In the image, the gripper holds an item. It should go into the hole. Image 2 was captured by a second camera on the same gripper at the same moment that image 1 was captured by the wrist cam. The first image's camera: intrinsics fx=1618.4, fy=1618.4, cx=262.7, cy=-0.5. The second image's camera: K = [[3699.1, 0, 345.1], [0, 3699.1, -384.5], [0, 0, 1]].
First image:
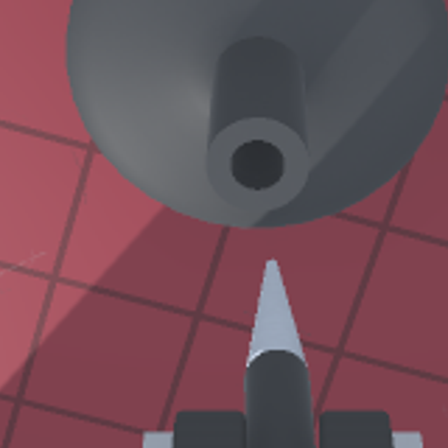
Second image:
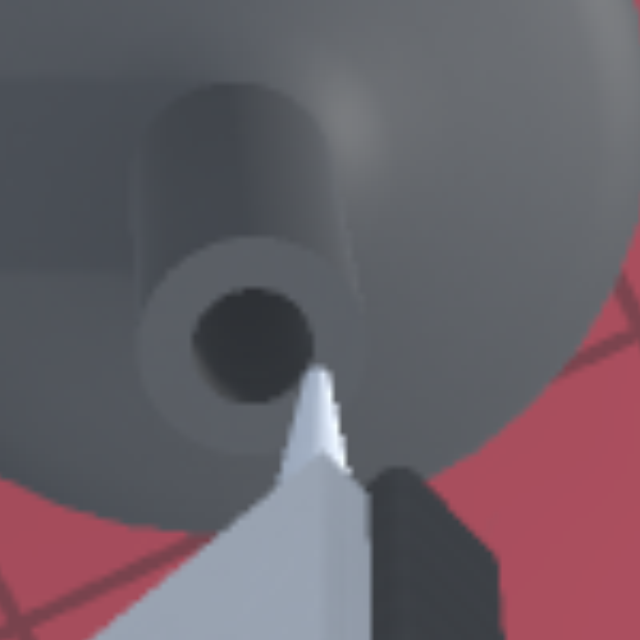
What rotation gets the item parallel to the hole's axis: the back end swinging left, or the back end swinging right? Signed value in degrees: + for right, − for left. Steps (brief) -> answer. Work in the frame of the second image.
Leading end at (317, 379)
10 mm back along its center line: (314, 478)
If it were straight, that would be at (331, 468)
The difference has a component of 18.1 px left
At about 22.89 px/mm, that's 18.1 / 22.89 = 0.8 mm
Its back end leans asin(0.8 / 10) = 5° that way, so its leading end points right
Answer: 5
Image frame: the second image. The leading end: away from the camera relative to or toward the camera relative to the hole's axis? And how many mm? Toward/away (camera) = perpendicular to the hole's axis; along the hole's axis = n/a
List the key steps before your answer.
The second image: leading end at (317, 379), hole at (252, 346)
The first image: leading end at (271, 264), hole at (257, 165)
Let g be the gap along the axis, d the offset away from the second image's camera, and s the offset to the right in the second image
s ≈ 2.9 mm
In the second image it looks 1.9 mm out along the axis: 0.38 g + 0.93 d - 0.02 s = 1.9
In the first image it looks 10.4 mm out along the axis: 0.43 g - 0.51 d + 0.75 s = 10.4
Solving: g = 14.6 mm, d = -3.8 mm
Answer: toward, 3.8 mm
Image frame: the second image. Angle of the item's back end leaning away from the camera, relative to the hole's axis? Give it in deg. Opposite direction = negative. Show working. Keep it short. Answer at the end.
Leading end at (317, 379)
10 mm back along its center line: (314, 478)
If it were straight, that would be at (331, 468)
The difference has a component of 8.1 px away from the camera
At about 21.41 px/mm, that's 8.1 / 21.41 = 0.4 mm
Its back end leans asin(0.4 / 10) = 2° that way, so its leading end points toward the camera
Answer: 2
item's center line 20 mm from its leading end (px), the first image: (275, 353)
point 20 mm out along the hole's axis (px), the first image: (256, 251)
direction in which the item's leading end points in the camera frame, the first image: [-0.01, -0.26, 0.97]
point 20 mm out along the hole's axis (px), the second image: (272, 515)
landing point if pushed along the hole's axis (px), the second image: (299, 266)
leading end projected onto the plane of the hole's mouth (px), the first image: (271, 201)
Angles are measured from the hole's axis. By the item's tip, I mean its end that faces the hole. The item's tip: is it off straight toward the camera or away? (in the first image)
Away, by 5°.
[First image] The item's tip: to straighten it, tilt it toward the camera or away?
Toward, by 5°.
